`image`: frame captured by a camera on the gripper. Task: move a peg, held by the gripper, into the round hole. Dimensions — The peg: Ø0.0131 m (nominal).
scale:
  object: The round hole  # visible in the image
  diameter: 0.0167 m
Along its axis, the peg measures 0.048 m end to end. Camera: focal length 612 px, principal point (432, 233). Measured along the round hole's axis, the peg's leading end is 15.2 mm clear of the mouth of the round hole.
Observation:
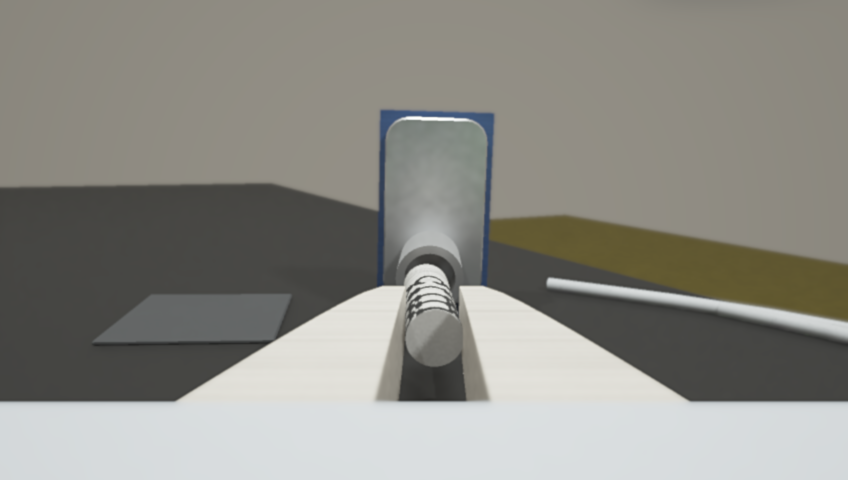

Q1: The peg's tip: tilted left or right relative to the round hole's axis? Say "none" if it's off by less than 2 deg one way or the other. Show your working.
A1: Tip at (425, 285)
30 mm back along its center line: (431, 315)
If it were straight, that would be at (424, 315)
The difference has a component of 6.4 px right
At about 4.0 px/mm, that's 6.4 / 4.0 = 1.6 mm
Its back end leans asin(1.6 / 30) = 3° that way, so its tip points left
Answer: Left
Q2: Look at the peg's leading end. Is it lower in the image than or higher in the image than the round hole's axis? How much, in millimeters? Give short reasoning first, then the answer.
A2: Tip at (425, 285), round hole at (429, 279)
Gap along the axis ≈ 15.2 mm
Pushed straight in, it lands at (426, 274)
Its miss has a component of 4.5 px up in the image
Scale that way ≈ 3.02 px/mm
Offset = 4.5 / 3.02 = 1.5 mm
Answer: 1.5 mm higher
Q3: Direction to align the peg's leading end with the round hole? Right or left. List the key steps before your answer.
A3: Tip at (425, 285), round hole at (429, 279)
Gap along the axis ≈ 15.2 mm
Pushed straight in, it lands at (426, 274)
Its miss has a component of 3.3 px left
Scale that way ≈ 3.09 px/mm
Offset = 3.3 / 3.09 = 1.1 mm
Answer: Right
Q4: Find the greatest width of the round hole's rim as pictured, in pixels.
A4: 52
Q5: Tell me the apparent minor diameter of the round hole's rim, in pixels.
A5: 50
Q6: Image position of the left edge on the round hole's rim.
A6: (403, 279)
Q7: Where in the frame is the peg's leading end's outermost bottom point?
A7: (425, 307)
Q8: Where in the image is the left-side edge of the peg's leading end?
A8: (404, 286)
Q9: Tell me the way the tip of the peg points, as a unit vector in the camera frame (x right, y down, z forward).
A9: [-0.05, -0.16, 0.99]
